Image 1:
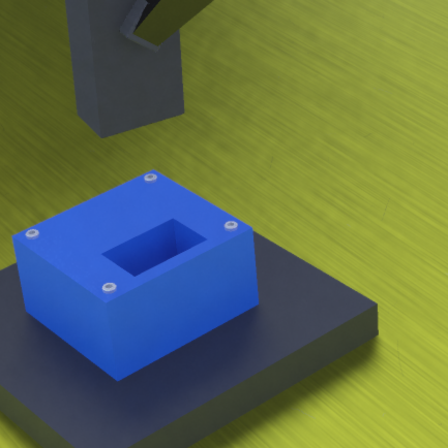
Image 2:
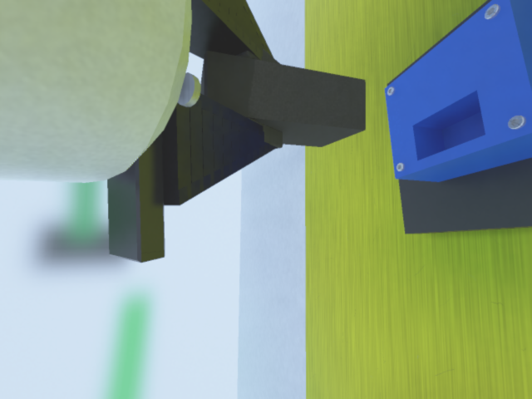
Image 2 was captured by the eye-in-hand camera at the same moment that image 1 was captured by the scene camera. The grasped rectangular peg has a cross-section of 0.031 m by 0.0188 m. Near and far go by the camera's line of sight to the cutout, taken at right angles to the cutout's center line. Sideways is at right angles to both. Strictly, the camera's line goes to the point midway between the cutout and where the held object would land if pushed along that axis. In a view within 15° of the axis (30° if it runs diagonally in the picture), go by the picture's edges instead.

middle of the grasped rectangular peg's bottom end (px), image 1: (131, 115)
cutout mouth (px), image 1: (154, 246)
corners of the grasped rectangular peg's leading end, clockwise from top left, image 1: (81, 117), (158, 94), (181, 114), (102, 138)
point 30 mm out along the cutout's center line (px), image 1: (145, 174)
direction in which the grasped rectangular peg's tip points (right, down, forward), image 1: [0.04, 0.83, 0.56]
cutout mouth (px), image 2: (443, 129)
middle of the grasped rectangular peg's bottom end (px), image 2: (342, 118)
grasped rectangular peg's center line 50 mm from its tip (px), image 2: (226, 104)
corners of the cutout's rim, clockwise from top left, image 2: (412, 125), (476, 90), (485, 134), (417, 160)
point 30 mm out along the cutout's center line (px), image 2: (393, 121)
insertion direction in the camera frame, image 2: [0.96, 0.04, 0.28]
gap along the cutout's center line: 54.4 mm
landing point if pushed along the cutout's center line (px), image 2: (438, 132)
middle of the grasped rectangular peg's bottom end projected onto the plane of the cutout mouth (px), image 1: (148, 250)
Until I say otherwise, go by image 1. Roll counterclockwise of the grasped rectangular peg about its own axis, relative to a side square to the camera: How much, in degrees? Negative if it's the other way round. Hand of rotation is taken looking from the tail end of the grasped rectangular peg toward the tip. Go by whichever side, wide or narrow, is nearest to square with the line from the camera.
+24
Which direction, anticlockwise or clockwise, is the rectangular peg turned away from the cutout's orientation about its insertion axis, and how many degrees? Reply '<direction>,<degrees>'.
clockwise,10
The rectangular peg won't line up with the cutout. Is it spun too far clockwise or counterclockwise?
It's spun 10° too far clockwise.
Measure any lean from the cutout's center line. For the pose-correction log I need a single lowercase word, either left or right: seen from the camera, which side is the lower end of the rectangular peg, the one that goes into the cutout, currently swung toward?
left
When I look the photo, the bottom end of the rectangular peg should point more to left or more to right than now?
right
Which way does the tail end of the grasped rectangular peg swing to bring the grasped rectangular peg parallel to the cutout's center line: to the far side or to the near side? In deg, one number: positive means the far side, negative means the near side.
+1
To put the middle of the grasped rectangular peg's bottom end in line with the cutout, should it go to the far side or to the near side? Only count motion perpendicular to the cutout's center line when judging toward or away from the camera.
far side
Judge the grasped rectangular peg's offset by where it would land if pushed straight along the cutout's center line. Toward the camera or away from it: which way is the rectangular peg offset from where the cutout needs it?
Toward
